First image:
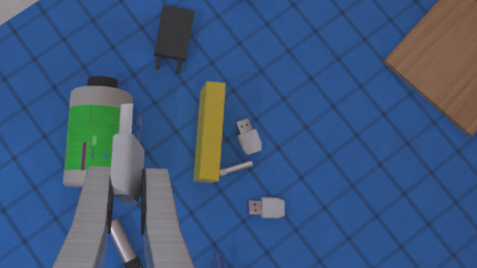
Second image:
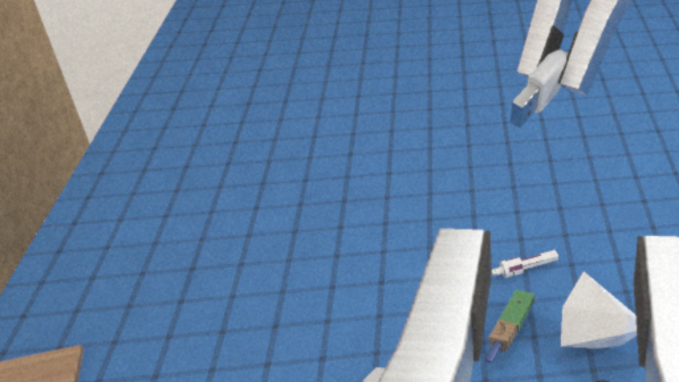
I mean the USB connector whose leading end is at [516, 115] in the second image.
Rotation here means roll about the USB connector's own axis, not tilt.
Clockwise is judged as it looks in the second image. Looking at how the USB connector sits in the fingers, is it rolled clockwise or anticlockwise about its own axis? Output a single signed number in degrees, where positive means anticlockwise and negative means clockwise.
-16.4
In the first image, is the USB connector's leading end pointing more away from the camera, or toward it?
Away
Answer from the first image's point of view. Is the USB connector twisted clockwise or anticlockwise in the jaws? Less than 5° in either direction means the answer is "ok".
Anticlockwise
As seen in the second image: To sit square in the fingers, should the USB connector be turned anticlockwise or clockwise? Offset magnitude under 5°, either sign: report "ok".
Anticlockwise
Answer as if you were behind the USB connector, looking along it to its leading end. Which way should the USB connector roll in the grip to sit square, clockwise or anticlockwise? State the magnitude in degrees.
16.4° clockwise
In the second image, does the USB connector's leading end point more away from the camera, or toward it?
Toward
